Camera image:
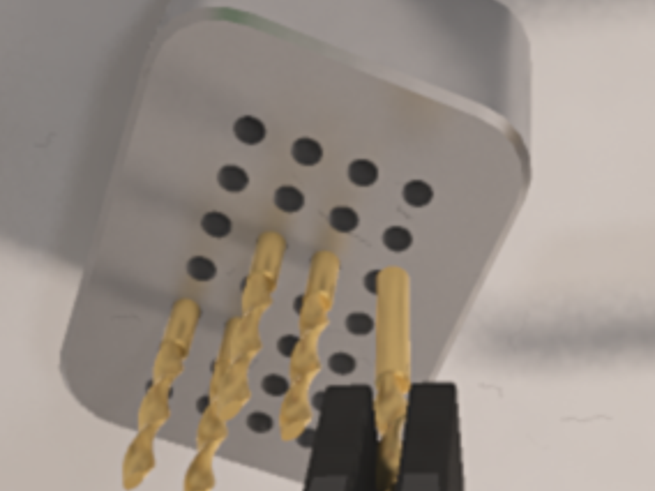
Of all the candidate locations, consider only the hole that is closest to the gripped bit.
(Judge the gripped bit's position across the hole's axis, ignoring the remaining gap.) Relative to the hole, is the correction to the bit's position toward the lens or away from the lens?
Toward the lens
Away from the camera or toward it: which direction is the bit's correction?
Toward the camera.
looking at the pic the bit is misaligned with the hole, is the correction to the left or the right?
to the right
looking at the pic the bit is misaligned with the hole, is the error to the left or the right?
to the left
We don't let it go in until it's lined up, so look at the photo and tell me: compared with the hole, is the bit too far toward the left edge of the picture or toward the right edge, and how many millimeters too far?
Toward the left edge, 2.1 mm
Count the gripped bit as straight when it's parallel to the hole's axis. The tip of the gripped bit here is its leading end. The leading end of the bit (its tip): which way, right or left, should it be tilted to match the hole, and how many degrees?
Right, 4°
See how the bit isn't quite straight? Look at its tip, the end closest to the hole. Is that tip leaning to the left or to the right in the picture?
Left
